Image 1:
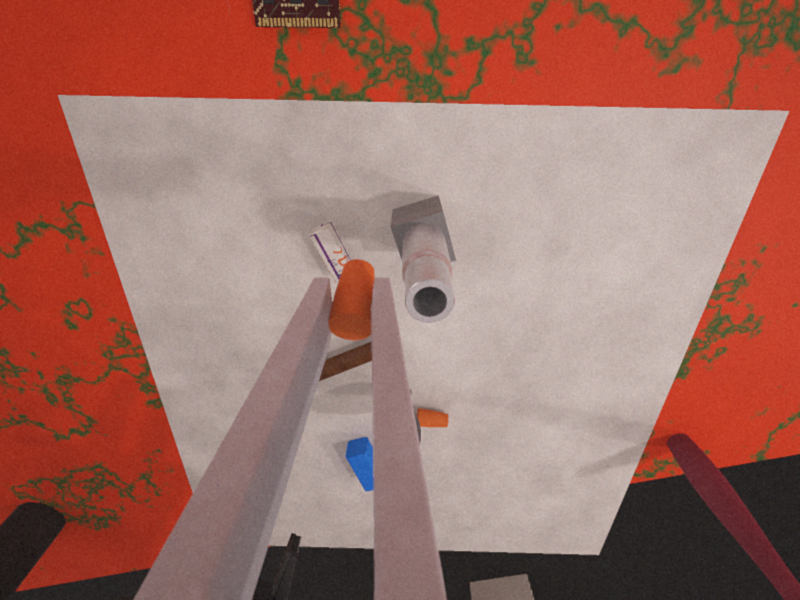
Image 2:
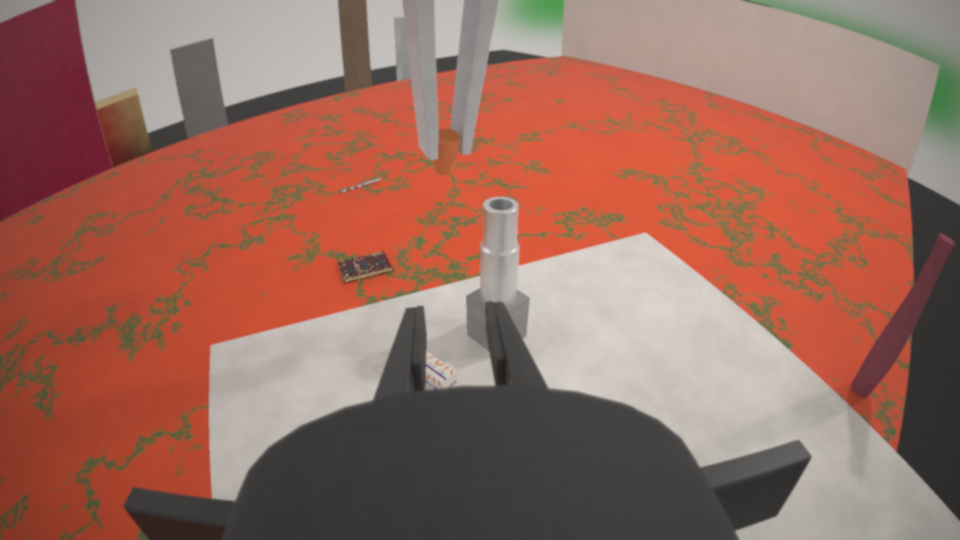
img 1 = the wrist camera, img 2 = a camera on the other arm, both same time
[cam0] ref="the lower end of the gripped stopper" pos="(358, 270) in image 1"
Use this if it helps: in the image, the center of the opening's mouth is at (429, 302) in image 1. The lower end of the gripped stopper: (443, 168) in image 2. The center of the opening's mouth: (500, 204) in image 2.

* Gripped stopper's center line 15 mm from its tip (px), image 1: (354, 302)
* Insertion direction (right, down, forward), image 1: [0.02, -0.47, 0.88]
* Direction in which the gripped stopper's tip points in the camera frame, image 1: [0.04, -0.77, 0.64]
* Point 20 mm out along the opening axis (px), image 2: (501, 173)
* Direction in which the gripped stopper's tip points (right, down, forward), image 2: [-0.14, 0.55, 0.82]
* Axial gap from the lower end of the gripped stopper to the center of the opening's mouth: 19.1 mm
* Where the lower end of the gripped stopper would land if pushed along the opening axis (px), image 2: (444, 197)
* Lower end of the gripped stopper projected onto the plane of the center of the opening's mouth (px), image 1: (363, 251)
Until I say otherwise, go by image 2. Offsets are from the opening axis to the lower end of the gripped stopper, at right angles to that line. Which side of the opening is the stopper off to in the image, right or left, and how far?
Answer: Left, 34.1 mm
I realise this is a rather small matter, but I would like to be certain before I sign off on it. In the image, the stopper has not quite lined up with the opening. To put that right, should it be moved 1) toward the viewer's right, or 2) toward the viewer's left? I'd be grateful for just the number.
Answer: 1
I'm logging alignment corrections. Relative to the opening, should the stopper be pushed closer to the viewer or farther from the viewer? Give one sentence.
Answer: It should be pushed closer to the viewer.
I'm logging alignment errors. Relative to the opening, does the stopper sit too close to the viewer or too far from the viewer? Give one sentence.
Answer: It sits too far from the viewer.
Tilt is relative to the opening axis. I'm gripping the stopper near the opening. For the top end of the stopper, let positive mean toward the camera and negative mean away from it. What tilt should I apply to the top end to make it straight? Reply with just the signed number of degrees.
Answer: -21
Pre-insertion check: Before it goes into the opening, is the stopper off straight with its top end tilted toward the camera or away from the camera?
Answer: Its top end is tilted 21° toward the camera.
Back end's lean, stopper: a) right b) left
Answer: a
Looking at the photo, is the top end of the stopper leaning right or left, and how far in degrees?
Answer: Right, 8°
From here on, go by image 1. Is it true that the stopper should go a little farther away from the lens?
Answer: Yes
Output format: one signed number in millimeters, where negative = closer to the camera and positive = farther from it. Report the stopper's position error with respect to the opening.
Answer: -21.6
